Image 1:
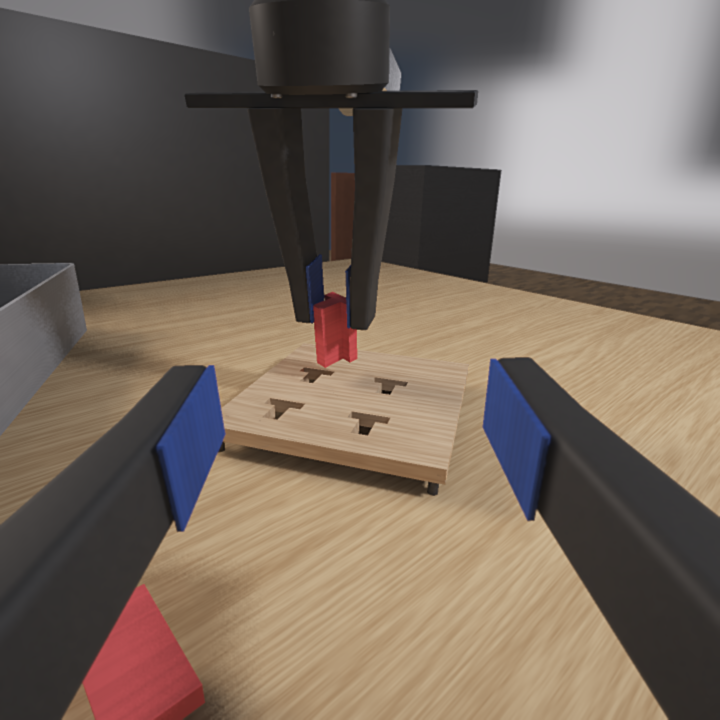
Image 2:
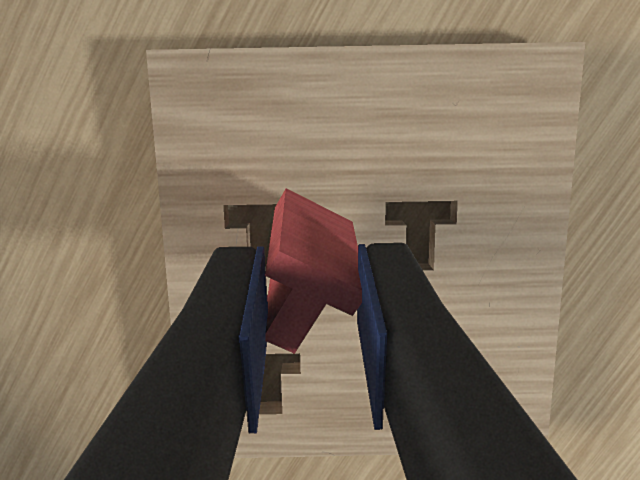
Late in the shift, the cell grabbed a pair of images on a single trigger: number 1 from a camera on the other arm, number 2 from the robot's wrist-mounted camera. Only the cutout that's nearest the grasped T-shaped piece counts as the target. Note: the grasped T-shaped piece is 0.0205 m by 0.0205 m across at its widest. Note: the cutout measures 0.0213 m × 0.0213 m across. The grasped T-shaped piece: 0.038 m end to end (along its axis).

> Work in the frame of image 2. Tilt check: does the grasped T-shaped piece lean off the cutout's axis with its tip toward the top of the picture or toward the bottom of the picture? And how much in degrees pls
Up, 11.1°
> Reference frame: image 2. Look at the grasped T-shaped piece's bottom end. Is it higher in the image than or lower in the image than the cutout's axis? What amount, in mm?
Higher, 4 mm
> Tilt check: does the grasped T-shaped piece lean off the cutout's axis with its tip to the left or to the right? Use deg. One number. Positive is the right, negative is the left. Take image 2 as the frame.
-1.0
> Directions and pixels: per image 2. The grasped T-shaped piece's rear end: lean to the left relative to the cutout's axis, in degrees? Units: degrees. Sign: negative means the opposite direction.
-1.0
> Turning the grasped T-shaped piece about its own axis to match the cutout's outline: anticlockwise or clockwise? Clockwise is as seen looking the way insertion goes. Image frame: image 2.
Anticlockwise
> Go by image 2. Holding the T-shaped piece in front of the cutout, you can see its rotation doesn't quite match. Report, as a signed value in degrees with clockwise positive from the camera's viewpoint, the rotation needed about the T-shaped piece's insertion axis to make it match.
-29.6 degrees
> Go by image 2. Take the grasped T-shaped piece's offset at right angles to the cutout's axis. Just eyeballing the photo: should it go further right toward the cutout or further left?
It should go further left.
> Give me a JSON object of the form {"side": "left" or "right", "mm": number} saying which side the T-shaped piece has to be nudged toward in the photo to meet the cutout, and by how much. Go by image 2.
{"side": "left", "mm": 12}
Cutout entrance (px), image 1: [312, 375]
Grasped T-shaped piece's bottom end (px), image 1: [333, 359]
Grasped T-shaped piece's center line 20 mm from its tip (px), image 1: [332, 330]
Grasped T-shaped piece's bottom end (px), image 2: [301, 235]
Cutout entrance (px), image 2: [261, 239]
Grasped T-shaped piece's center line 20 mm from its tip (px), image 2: [301, 269]
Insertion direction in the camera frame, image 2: [-0.01, -0.23, 0.97]
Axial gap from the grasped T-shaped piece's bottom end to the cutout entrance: 12 mm
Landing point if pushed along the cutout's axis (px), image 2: [302, 227]
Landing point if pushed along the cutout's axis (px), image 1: [333, 376]
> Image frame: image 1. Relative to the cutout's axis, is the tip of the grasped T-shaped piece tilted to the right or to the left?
Right
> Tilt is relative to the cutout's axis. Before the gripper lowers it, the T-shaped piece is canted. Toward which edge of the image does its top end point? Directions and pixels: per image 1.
Left
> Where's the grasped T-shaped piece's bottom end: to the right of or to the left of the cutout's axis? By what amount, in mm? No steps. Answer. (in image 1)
Right, 13 mm
